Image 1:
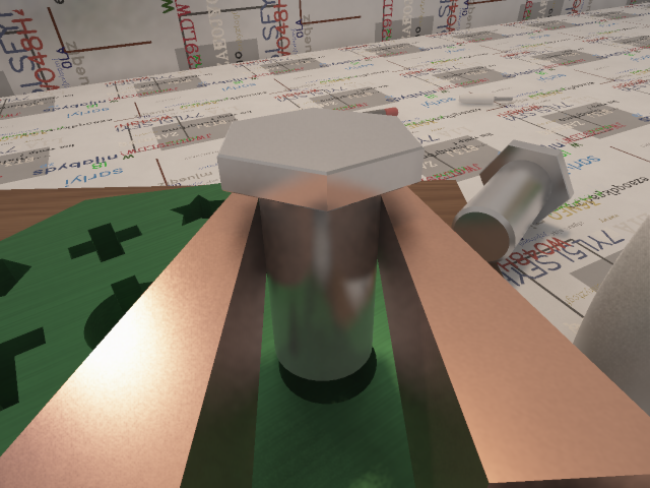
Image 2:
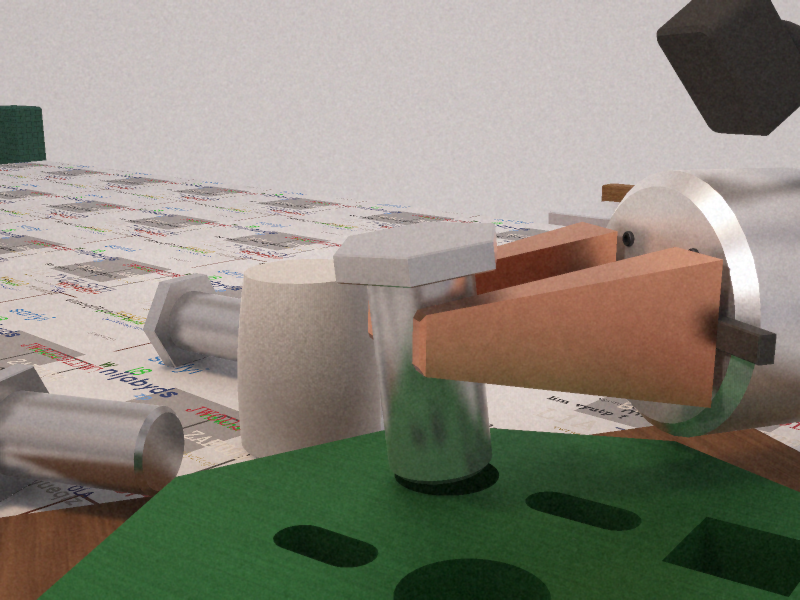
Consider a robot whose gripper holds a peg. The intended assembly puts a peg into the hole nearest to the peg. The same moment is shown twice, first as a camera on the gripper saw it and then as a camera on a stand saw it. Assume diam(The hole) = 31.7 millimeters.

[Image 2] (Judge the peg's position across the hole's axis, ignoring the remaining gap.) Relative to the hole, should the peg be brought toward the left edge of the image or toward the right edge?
It should be brought toward the right edge.
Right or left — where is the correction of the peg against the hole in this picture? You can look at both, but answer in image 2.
Right
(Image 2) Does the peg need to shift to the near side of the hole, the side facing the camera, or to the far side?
far
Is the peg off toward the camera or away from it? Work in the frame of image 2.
toward
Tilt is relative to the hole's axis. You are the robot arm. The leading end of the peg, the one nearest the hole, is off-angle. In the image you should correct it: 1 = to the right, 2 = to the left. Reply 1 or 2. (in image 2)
2
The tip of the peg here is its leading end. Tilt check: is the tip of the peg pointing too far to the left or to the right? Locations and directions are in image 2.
right
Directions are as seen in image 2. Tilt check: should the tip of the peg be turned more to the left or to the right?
left
